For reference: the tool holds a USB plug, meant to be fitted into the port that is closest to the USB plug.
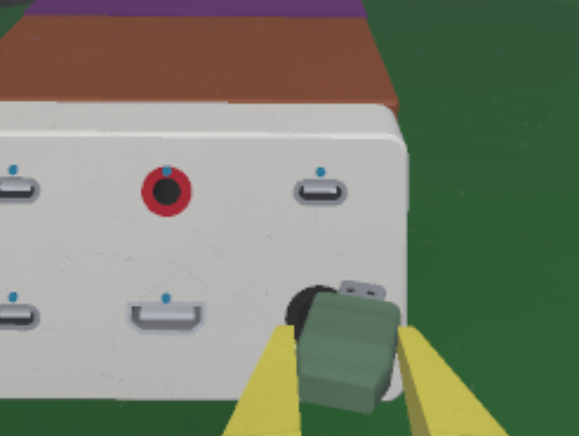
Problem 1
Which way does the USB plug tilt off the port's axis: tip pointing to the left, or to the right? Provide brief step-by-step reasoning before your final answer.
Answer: Tip at [363, 288]
20 mm back along its center line: [344, 357]
If it were straight, that would be at [377, 363]
The difference has a component of 31.0 px to the left
At about 6.34 px/mm, that's 31.0 / 6.34 = 4.9 mm
Its tail end leans asin(4.9 / 20) = 14° that way, so its tip points to the right
Final answer: Right

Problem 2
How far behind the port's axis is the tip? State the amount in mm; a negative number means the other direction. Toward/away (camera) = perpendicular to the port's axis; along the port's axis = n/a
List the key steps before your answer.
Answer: Tip at [363, 288], port at [320, 192]
Gap along the axis ≈ 22.4 mm
Pushed straight in, it lands at [351, 224]
Its miss has a component of 36.4 px away from the viewer
Scale that way ≈ 4.82 px/mm
Offset = 36.4 / 4.82 = 7.6 mm
Final answer: 7.6

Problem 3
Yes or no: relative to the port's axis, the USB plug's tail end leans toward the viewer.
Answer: Yes

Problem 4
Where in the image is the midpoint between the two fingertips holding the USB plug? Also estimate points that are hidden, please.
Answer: [344, 336]

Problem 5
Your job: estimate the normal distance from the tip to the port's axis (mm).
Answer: 9.2
